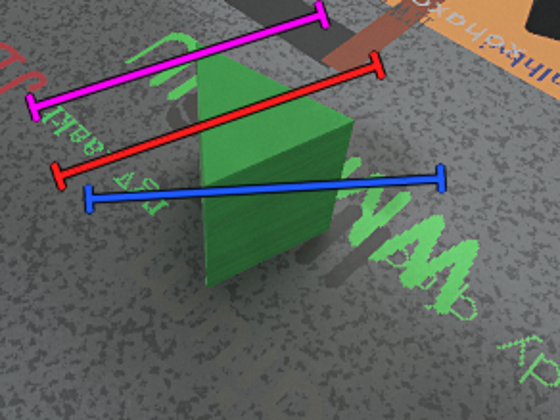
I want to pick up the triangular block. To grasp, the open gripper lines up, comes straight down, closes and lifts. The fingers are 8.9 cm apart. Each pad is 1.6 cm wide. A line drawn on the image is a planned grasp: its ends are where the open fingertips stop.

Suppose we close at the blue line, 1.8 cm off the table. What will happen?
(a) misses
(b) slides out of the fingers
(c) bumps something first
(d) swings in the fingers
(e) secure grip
e
